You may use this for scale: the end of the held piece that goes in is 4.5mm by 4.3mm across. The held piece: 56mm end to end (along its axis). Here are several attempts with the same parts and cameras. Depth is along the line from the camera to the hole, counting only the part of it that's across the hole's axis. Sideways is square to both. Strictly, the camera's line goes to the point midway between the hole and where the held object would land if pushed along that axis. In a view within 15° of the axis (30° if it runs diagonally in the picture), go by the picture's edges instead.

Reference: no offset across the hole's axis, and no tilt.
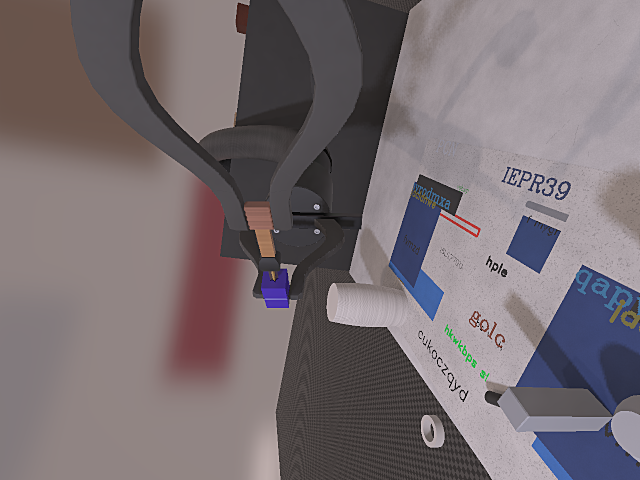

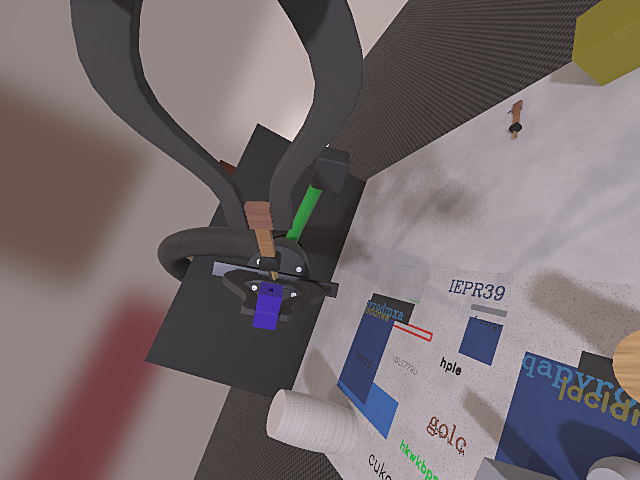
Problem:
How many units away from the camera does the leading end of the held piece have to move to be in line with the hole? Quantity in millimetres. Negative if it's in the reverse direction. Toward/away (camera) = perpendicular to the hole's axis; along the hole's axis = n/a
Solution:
+2.4
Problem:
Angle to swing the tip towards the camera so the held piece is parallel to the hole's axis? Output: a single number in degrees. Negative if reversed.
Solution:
+28

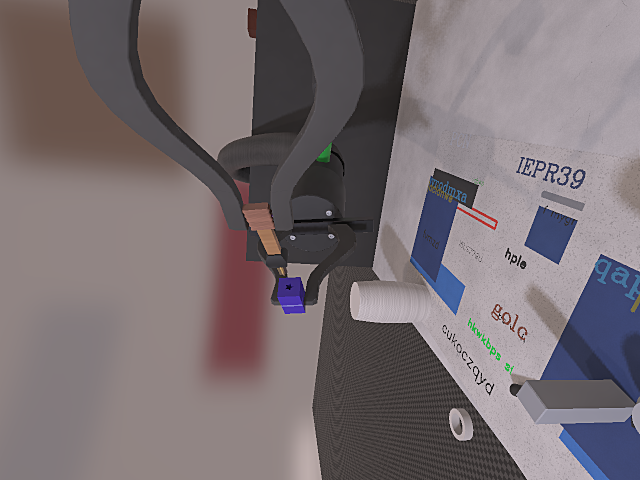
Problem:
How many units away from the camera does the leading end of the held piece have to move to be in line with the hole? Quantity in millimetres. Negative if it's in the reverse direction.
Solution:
0.0
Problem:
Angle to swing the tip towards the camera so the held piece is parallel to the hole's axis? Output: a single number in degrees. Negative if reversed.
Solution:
+3

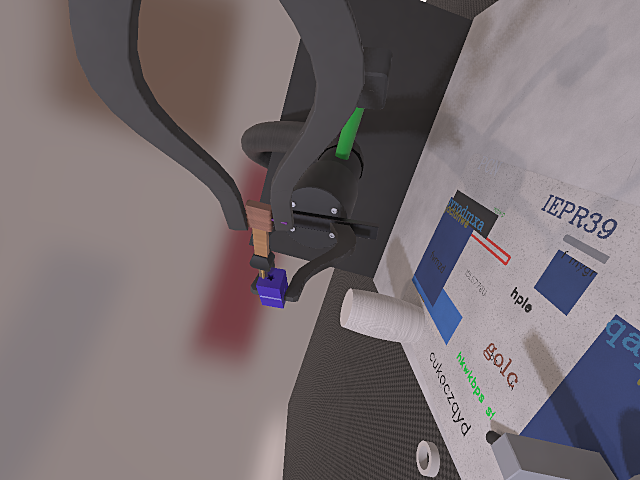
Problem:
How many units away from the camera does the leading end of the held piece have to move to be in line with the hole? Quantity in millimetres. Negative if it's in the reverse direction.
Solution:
-1.9
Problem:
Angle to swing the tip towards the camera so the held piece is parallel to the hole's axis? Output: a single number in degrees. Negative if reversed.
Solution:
+3

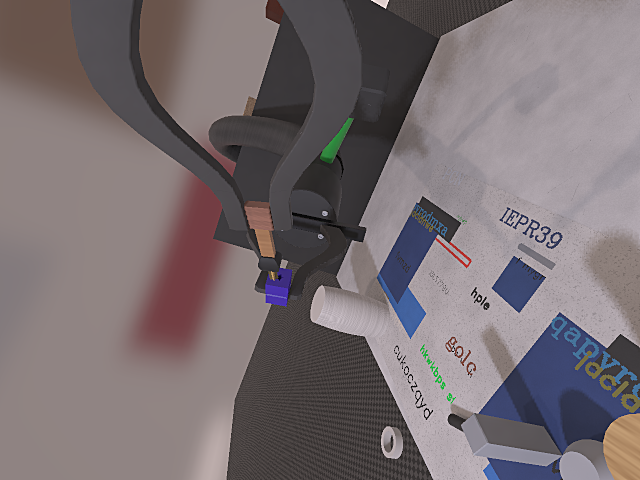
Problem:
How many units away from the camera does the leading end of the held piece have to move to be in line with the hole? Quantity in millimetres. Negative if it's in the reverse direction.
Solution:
+5.6
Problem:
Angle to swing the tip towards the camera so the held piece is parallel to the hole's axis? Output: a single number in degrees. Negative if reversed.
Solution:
-1

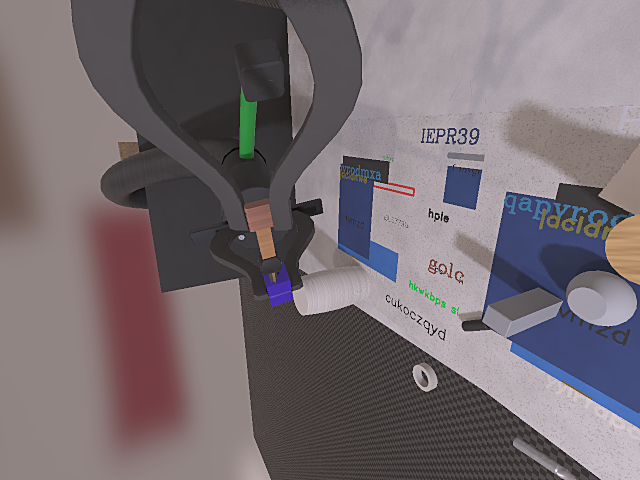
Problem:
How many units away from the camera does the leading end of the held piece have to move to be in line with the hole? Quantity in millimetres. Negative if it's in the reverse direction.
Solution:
+3.5
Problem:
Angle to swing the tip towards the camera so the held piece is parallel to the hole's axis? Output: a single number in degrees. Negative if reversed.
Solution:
-2

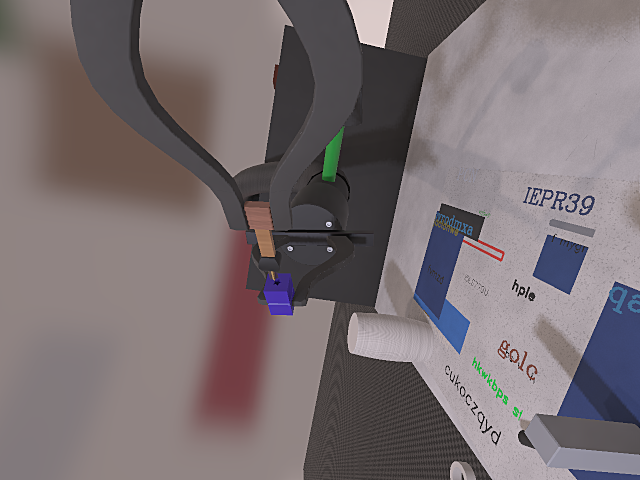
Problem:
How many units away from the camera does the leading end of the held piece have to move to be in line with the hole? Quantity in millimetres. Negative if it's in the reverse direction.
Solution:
-0.5
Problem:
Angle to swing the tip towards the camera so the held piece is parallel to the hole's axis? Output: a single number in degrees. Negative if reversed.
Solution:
+9

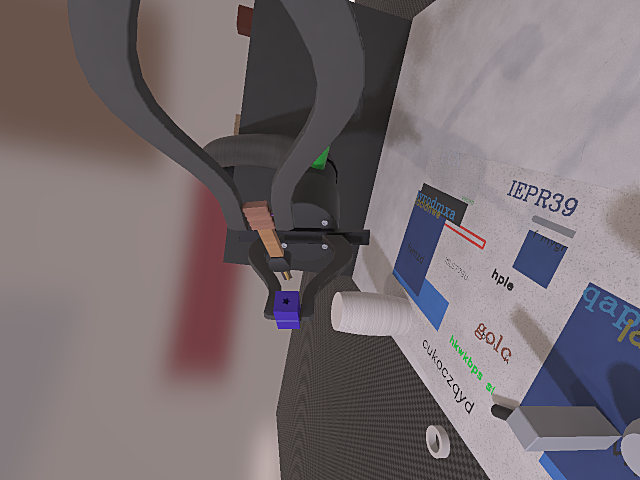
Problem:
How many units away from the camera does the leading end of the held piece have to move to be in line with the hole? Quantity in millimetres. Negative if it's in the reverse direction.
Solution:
-7.8
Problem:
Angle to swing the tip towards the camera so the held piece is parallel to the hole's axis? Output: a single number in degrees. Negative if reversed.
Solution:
-3
